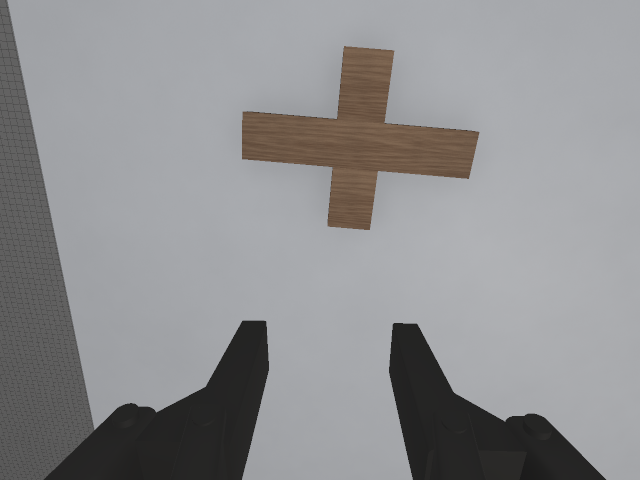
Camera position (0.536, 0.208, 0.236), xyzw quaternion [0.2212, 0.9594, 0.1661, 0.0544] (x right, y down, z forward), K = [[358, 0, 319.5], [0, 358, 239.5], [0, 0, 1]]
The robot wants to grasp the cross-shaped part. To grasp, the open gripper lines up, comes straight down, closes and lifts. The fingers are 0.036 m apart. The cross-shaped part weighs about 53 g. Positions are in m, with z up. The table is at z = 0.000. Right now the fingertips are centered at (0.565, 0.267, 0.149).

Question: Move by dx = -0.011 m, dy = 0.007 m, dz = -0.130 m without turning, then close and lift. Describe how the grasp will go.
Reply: The fingers miss it, and close on air.
